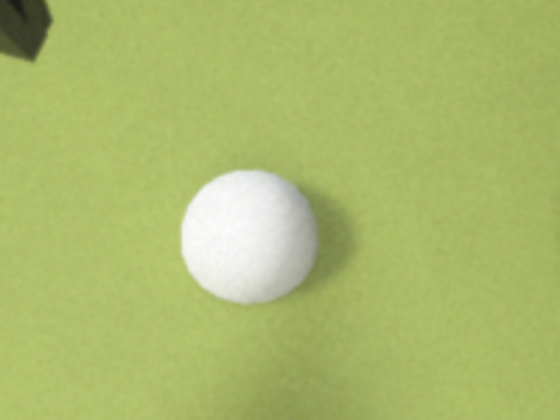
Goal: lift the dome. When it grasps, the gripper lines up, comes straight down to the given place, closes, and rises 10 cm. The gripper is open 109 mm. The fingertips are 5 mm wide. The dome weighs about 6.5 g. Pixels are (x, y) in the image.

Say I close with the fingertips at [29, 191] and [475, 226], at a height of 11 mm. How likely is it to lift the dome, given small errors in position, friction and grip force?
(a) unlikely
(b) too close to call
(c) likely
b
